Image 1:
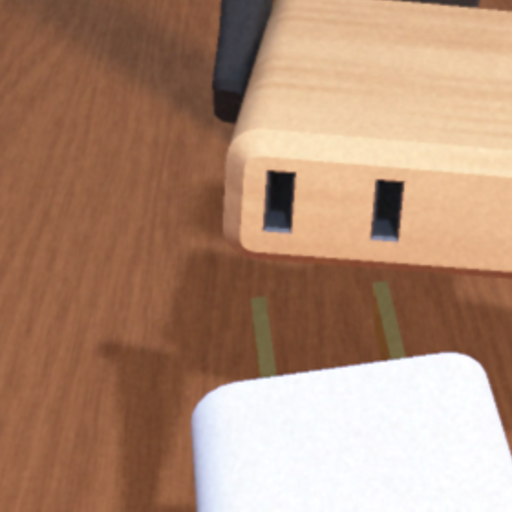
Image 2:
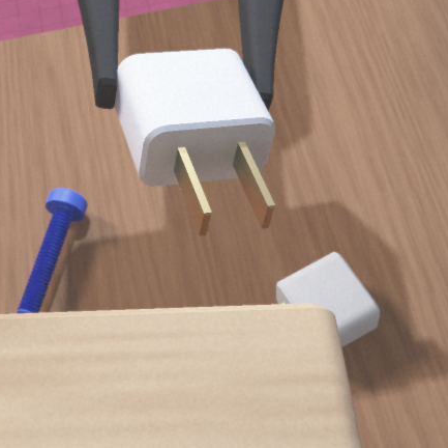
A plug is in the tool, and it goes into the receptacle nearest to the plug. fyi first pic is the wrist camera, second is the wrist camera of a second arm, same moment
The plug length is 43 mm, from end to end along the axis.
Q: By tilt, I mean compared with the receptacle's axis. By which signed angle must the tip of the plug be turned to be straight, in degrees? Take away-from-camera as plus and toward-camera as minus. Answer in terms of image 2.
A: +3°
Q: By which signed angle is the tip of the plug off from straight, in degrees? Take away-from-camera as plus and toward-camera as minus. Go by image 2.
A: -3°
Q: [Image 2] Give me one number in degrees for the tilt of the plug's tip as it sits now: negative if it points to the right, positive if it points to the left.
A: -12°
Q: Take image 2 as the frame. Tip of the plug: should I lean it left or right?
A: Left.
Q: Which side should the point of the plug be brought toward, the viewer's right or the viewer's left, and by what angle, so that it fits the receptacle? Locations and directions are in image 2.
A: The viewer's left, 12°
